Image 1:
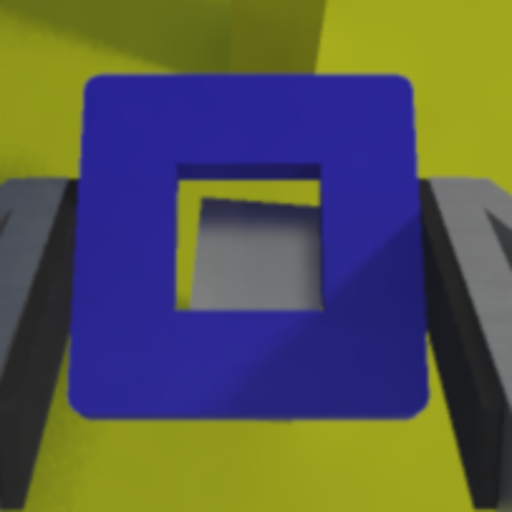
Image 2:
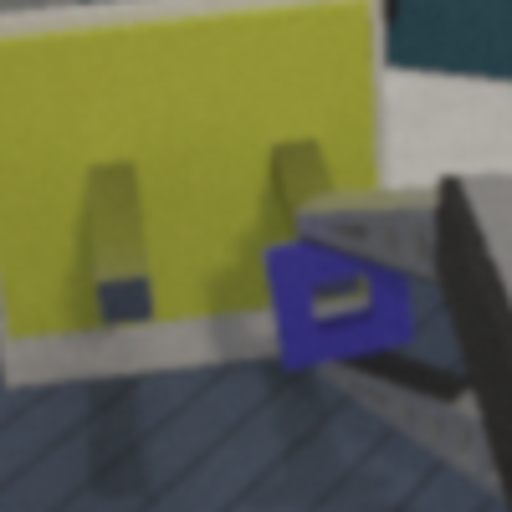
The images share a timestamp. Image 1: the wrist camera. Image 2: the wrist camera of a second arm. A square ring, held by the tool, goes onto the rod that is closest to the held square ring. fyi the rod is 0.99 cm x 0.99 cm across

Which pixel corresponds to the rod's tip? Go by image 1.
(259, 262)
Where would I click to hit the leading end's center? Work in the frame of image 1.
(248, 249)
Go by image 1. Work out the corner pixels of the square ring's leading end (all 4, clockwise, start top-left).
(91, 94), (405, 94), (422, 420), (74, 420)
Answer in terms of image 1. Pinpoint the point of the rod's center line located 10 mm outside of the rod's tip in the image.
(262, 224)
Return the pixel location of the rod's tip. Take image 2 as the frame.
(333, 275)
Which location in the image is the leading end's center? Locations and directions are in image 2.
(337, 289)
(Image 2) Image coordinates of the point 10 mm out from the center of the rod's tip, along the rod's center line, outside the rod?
(343, 304)
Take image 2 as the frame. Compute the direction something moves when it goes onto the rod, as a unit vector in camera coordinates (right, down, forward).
[-0.10, -0.36, 0.93]
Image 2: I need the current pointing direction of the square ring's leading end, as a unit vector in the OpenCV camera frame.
[-0.15, -0.37, 0.92]
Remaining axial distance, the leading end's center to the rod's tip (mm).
3.5 mm
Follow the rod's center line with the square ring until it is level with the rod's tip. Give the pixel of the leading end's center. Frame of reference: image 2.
(333, 279)
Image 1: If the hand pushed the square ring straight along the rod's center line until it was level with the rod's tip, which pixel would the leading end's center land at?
(247, 261)
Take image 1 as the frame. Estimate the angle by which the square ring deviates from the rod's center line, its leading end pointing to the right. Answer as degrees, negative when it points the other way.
1
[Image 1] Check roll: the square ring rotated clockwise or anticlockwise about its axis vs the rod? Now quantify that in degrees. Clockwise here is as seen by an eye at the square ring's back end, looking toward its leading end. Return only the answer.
Anticlockwise, 4 degrees
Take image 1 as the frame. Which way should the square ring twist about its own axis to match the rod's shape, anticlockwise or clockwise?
Clockwise
